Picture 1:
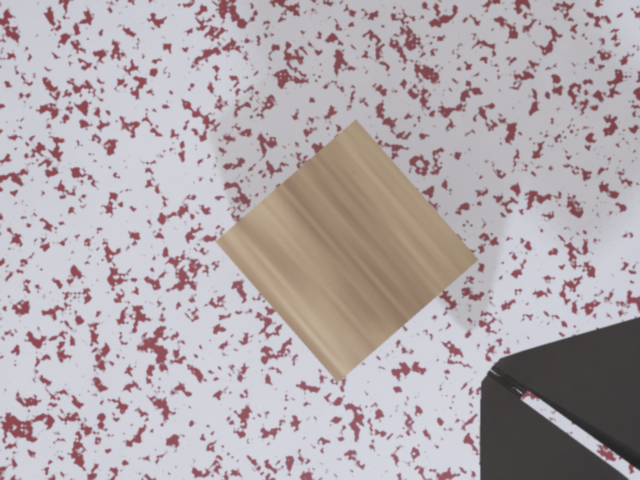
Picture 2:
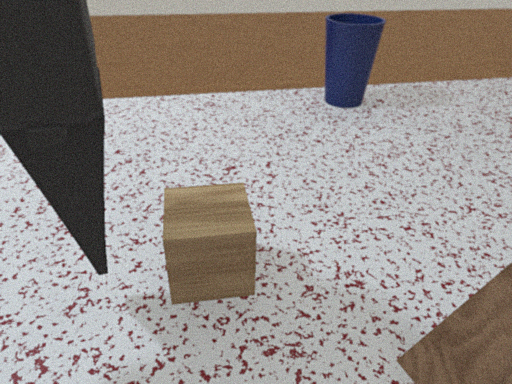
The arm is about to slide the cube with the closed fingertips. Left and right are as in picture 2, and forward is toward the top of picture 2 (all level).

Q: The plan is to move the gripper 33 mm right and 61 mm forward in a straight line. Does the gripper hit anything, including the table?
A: Yes
